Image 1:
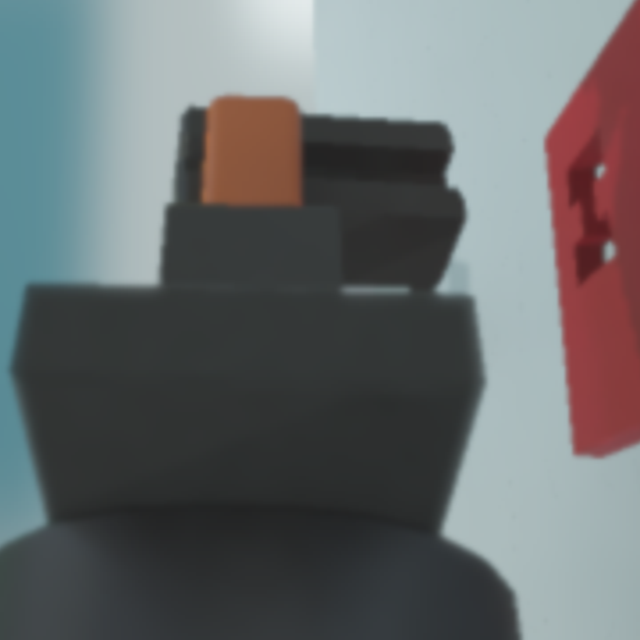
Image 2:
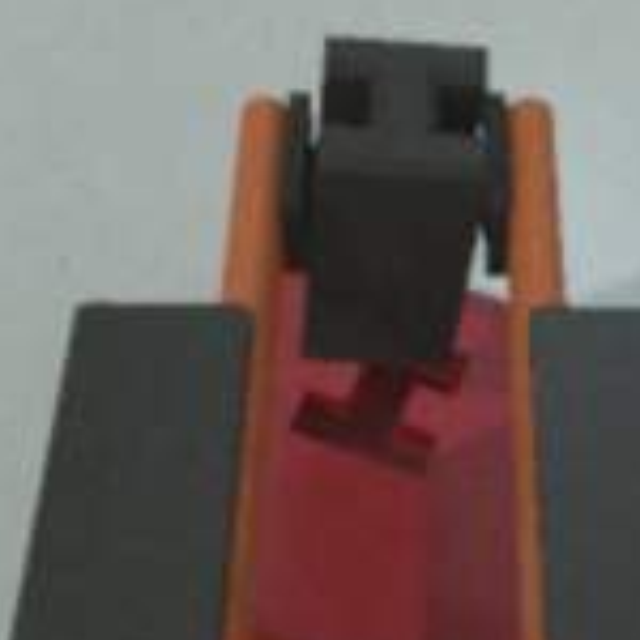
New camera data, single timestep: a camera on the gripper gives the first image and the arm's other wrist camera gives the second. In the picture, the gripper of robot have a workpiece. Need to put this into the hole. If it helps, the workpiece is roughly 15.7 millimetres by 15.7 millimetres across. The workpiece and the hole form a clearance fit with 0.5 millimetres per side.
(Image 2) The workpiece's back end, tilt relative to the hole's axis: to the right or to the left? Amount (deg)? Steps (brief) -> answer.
Leading end at (376, 304)
30 mm back along its center line: (400, 136)
If it were straight, that would be at (368, 124)
The difference has a component of 31.7 px to the right
At about 10.57 px/mm, that's 31.7 / 10.57 = 3.0 mm
Its back end leans asin(3.0 / 30) = 6° that way, so its leading end points to the left
Answer: right, 6°
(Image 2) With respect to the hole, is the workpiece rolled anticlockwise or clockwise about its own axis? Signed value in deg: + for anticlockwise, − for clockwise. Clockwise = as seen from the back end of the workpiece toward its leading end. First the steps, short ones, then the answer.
Across its leading end, its midline runs from (313, 300) to (438, 308)
Matched to the hole, that would run from (318, 281) to (434, 327)
So it's rolled about 21° anticlockwise
Answer: 21
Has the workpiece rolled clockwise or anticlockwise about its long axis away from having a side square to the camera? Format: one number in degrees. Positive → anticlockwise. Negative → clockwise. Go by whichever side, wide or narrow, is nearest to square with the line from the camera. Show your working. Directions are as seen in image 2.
Across its leading end, its midline runs from (313, 300) to (438, 308)
Square to the camera, that would run from (313, 294) to (438, 313)
So it's rolled about 6° anticlockwise
Answer: 6
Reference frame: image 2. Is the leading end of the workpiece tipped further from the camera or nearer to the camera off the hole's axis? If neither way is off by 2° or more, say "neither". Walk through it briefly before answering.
If it were straight, the workpiece would be seen about 34° from end-on
It's seen about 31° from end-on
Its back end leans 34 - 31 = 3° nearer to the camera, so its leading end points further from the camera
Answer: further
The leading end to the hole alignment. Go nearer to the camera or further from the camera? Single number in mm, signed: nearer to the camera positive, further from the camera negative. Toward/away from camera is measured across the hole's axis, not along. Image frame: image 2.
0.0
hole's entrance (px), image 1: (588, 209)
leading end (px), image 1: (447, 207)
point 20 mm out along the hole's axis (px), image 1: (435, 205)
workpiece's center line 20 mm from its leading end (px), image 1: (296, 198)
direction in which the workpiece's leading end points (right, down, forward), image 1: [0.99, 0.07, 0.09]
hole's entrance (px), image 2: (380, 393)
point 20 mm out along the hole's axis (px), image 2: (377, 295)
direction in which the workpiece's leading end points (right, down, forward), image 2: [-0.09, 0.69, 0.72]
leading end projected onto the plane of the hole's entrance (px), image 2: (379, 393)
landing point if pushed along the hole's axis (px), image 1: (588, 210)
